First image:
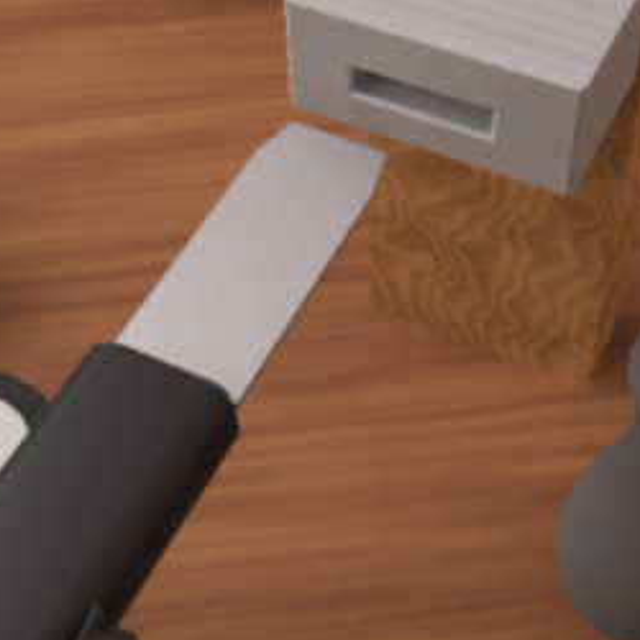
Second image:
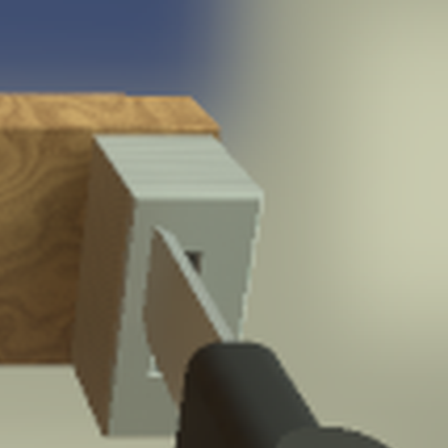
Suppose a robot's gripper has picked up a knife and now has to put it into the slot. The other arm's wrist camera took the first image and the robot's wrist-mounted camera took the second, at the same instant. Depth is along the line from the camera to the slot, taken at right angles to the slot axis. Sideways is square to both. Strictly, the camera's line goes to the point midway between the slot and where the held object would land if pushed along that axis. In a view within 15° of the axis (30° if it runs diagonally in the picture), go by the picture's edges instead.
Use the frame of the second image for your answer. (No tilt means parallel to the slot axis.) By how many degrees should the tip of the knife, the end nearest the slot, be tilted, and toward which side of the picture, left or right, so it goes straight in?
2° to the left
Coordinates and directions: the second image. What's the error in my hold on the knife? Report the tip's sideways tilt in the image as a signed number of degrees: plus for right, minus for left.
2°
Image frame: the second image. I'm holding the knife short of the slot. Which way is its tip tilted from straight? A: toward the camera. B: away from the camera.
B
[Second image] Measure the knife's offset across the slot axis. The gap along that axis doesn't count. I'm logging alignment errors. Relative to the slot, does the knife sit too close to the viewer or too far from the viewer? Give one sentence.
It sits too close to the viewer.
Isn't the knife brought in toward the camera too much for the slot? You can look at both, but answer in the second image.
Yes
